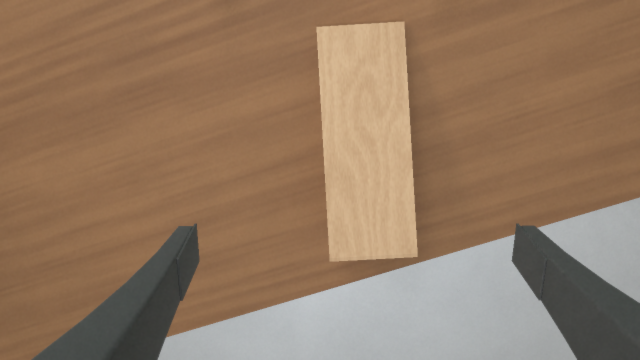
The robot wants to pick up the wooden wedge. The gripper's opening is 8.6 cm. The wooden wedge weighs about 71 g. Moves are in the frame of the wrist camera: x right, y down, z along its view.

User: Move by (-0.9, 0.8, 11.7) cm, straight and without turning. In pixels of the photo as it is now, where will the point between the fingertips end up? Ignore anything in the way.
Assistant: (322, 233)

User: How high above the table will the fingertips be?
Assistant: 5.5 cm

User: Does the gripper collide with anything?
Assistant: No

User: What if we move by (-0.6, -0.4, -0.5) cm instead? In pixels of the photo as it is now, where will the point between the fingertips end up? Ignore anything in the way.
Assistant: (334, 228)

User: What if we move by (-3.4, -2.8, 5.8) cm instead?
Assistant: (255, 150)

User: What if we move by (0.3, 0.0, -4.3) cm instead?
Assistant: (384, 266)

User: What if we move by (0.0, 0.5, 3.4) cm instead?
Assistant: (349, 246)

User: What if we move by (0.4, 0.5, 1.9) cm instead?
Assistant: (366, 251)

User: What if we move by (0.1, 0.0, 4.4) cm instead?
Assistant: (351, 228)

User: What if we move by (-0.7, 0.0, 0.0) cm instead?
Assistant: (332, 242)

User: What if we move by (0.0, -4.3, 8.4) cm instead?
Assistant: (343, 117)
